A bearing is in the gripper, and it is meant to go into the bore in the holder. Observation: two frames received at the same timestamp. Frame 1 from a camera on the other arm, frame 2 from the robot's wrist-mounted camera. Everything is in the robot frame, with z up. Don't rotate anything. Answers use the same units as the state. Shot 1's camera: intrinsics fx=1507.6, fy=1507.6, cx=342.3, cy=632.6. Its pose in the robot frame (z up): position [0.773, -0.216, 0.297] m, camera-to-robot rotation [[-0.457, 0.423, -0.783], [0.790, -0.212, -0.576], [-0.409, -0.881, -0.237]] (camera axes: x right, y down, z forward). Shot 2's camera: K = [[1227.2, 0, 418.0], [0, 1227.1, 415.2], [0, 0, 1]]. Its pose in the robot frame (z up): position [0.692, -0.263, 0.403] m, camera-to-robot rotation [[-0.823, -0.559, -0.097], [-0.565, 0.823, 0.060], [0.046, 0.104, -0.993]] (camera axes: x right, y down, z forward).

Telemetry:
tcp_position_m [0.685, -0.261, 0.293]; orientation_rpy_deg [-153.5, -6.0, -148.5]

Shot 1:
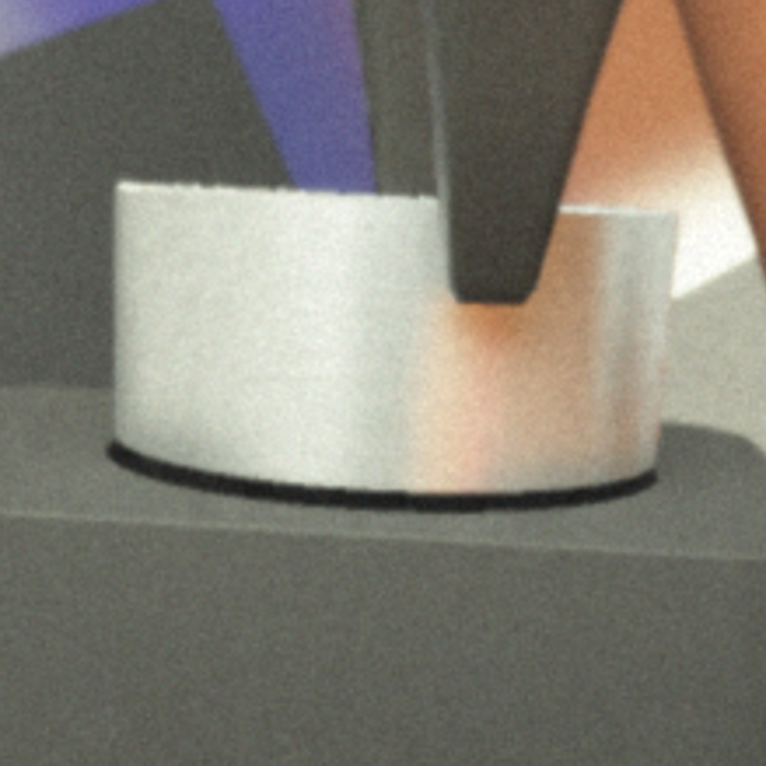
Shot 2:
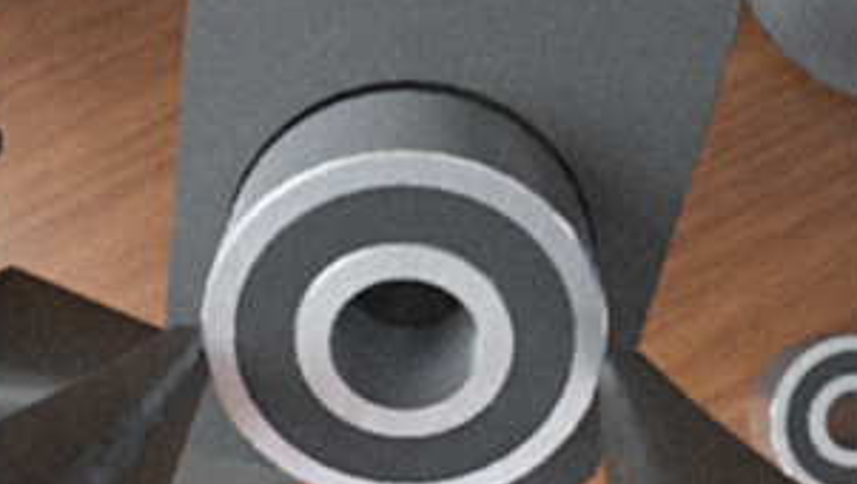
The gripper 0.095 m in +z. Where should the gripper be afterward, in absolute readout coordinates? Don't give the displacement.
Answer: [0.685, -0.261, 0.388]
